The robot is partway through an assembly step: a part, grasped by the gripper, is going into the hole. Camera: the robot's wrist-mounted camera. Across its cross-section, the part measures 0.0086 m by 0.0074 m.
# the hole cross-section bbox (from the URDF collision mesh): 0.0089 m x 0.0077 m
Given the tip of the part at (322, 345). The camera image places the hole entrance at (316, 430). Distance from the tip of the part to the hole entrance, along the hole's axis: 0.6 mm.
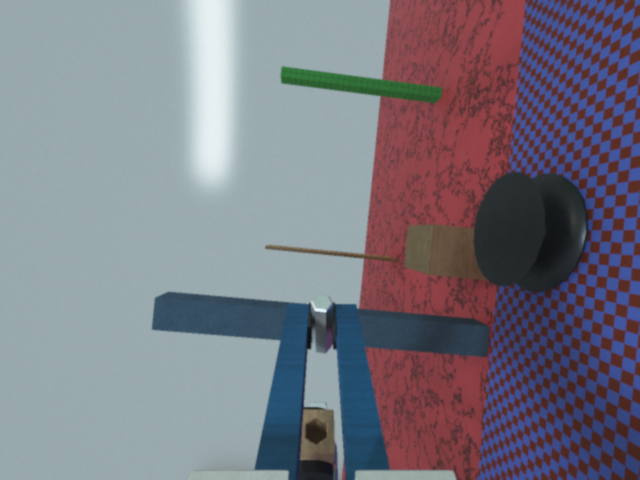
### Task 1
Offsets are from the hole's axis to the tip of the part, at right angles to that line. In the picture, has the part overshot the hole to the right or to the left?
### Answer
It has overshot to the right.

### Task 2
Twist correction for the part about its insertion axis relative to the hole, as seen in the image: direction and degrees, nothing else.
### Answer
clockwise 21°

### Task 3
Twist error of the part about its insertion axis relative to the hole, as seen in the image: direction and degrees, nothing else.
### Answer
counterclockwise 21°

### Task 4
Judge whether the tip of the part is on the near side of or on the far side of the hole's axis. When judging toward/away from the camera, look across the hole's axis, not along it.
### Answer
Far side

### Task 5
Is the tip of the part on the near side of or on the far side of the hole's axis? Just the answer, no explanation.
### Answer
Far side

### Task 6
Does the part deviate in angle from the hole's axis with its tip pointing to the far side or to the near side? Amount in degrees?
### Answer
0 degrees
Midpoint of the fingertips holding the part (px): (322, 313)
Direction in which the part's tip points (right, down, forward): [0.00, 0.74, 0.67]
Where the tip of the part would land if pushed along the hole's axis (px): (322, 346)
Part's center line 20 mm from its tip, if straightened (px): (321, 319)
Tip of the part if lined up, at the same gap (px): (316, 429)
